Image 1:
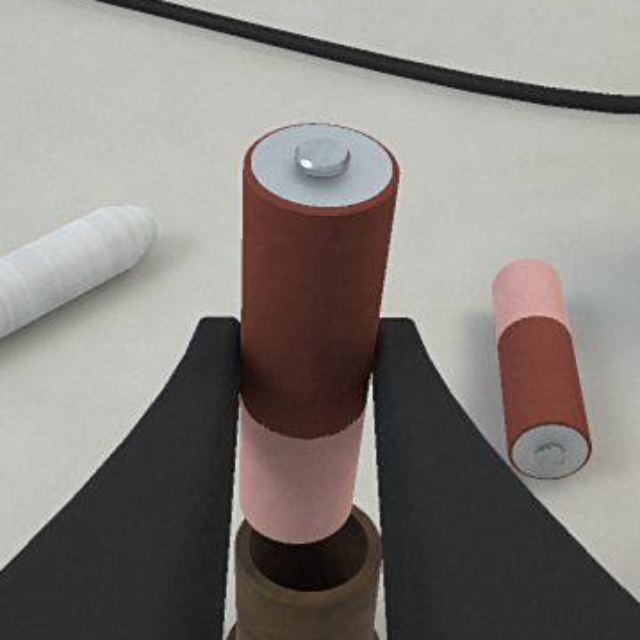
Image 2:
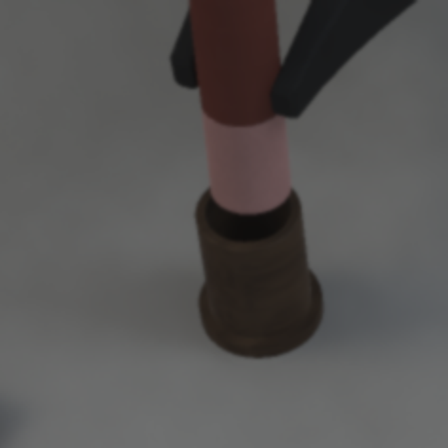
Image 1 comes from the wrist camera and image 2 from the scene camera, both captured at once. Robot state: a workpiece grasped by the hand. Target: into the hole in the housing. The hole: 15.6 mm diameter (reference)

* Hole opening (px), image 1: (308, 543)
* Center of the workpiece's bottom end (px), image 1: (295, 498)
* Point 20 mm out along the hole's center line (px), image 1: (313, 431)
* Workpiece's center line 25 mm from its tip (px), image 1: (306, 358)
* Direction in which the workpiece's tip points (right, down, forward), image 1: [-0.06, 0.69, 0.72]
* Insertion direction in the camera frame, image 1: [-0.03, 0.76, 0.65]
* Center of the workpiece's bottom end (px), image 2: (251, 188)
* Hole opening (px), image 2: (248, 210)
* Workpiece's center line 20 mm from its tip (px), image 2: (242, 100)
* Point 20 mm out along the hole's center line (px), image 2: (237, 132)
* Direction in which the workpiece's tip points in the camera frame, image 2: [-0.02, 0.67, 0.74]
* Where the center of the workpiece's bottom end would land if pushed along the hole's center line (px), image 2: (255, 216)
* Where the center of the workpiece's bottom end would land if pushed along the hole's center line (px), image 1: (294, 537)
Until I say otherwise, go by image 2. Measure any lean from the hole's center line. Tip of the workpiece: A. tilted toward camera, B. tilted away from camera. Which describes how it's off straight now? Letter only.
A
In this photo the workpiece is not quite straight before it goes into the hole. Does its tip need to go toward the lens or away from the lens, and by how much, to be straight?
Away from the lens, 5.9°
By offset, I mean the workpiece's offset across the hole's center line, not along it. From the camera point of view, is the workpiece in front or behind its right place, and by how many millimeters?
In front, 1.8 mm
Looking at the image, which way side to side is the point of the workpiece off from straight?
Left
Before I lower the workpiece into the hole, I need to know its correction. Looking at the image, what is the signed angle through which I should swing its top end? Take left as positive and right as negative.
1.6°
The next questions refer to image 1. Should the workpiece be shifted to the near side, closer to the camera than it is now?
Yes
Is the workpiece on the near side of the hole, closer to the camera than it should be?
No
